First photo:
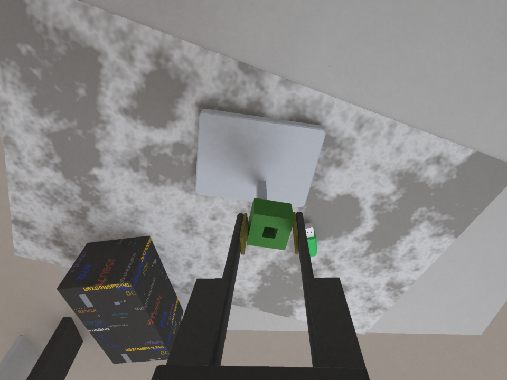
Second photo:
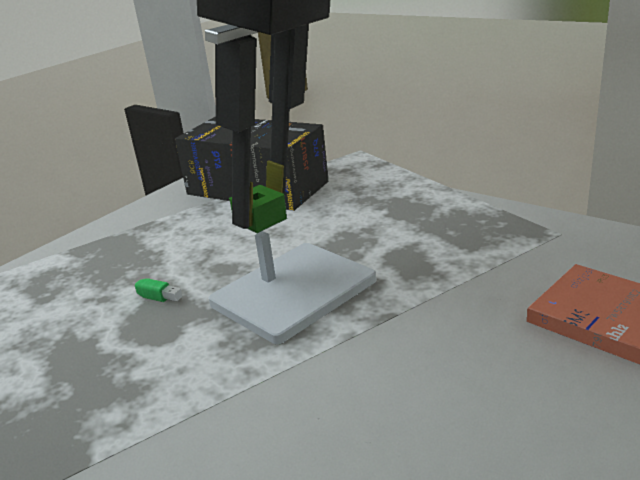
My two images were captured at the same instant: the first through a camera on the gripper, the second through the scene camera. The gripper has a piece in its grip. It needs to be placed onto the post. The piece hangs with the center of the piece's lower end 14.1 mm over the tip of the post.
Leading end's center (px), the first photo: [268, 215]
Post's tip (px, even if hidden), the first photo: [262, 209]
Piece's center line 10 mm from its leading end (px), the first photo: [269, 224]
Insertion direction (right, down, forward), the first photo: [0.00, -0.54, 0.84]
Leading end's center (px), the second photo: [260, 220]
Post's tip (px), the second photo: [261, 234]
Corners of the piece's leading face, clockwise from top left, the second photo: [232, 222], [263, 208], [288, 218], [256, 234]
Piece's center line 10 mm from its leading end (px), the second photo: [258, 207]
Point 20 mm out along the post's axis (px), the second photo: [257, 209]
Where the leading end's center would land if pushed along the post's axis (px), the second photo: [263, 238]
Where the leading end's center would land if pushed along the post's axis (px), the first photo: [268, 204]
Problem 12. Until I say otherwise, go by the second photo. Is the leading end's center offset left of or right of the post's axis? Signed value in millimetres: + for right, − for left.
+0.5
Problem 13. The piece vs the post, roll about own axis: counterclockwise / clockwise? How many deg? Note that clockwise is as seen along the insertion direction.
Clockwise, 2°
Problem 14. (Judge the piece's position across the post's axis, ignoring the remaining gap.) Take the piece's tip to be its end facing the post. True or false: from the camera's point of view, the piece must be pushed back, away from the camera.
True
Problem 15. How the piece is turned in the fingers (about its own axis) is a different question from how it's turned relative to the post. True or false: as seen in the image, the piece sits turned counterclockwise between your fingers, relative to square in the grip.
False
